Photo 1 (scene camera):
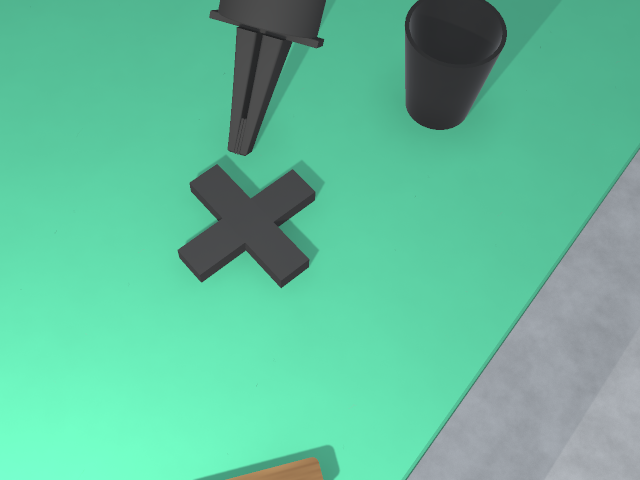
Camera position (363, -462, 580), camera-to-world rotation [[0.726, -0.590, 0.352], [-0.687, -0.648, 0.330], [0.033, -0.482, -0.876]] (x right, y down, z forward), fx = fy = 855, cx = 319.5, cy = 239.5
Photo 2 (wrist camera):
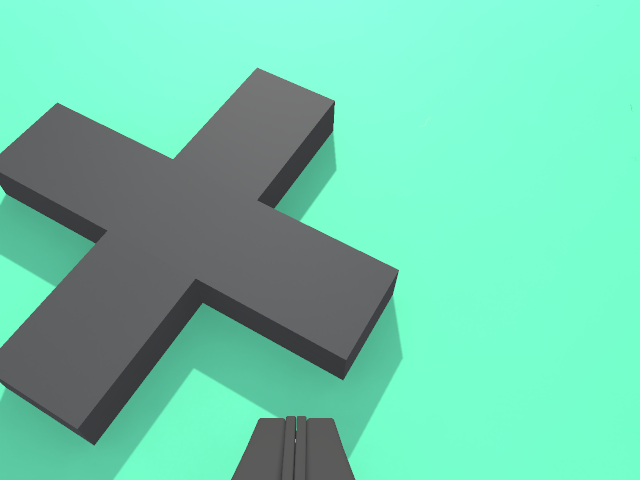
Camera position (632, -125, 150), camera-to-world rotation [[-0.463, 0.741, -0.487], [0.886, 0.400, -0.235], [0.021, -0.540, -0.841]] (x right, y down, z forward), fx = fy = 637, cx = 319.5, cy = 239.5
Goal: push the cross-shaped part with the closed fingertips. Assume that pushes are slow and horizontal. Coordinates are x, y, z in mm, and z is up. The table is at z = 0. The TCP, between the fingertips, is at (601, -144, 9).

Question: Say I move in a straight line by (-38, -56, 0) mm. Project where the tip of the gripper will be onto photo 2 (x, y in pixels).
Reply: (178, 222)

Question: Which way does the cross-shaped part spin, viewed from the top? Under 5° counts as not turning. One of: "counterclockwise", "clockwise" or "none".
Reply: none

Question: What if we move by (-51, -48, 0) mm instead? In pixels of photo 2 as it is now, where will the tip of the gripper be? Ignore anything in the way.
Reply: (230, 200)

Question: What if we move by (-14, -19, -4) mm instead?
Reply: (253, 366)
